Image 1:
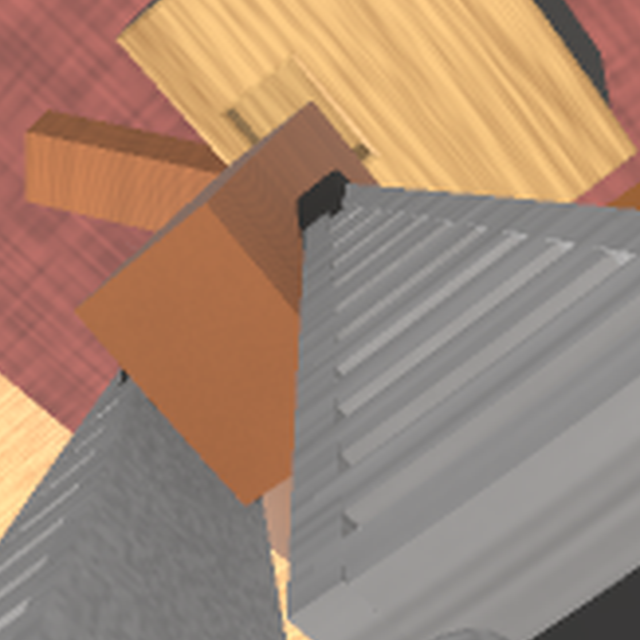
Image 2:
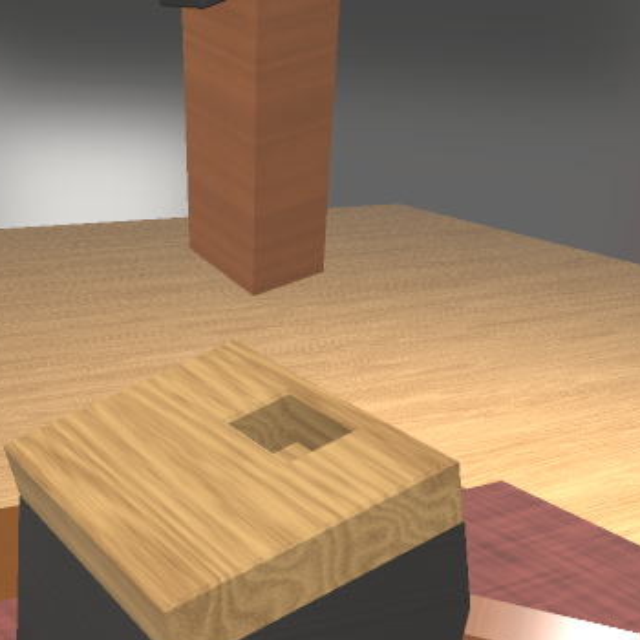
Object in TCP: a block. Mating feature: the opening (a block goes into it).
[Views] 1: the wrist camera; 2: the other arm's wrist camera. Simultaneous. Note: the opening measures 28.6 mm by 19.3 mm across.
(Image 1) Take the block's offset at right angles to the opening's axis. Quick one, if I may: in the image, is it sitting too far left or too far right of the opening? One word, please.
right

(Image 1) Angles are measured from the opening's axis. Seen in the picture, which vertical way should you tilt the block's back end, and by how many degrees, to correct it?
Down, 5°

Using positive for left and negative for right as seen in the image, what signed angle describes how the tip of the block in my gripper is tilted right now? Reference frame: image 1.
-10°

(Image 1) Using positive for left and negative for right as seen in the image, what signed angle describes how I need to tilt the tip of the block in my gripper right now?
10°

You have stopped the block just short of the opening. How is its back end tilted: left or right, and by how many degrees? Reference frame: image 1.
Left, 10°
